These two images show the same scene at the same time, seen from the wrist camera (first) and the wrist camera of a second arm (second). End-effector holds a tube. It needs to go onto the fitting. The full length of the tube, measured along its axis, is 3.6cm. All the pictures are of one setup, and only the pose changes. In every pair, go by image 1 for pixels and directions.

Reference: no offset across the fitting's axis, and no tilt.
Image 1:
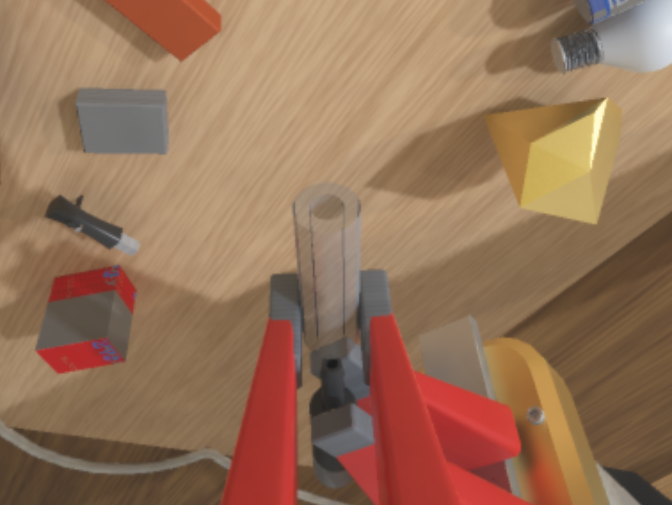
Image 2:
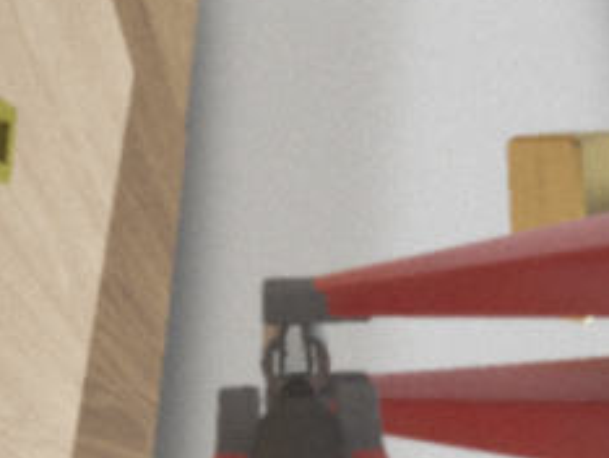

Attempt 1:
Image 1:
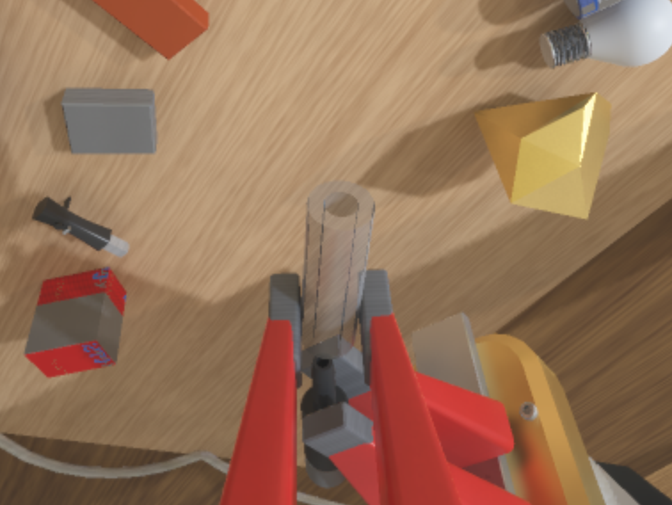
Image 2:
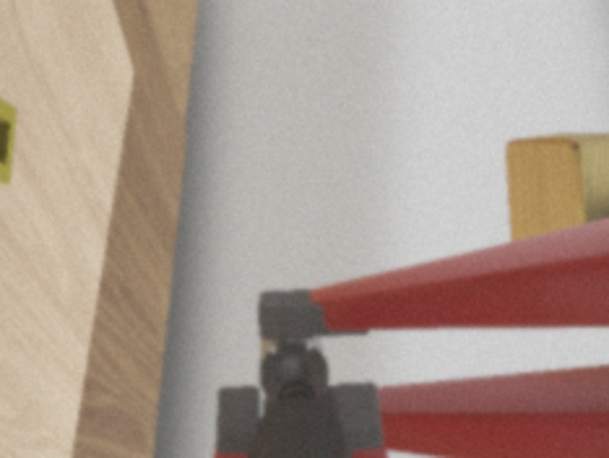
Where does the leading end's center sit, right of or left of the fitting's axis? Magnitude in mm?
right, 1.3 mm
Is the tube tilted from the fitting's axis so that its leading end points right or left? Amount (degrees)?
left, 5°
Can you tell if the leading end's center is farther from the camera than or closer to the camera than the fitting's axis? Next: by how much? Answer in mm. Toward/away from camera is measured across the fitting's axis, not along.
farther, 0.3 mm
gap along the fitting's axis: 9.4 mm
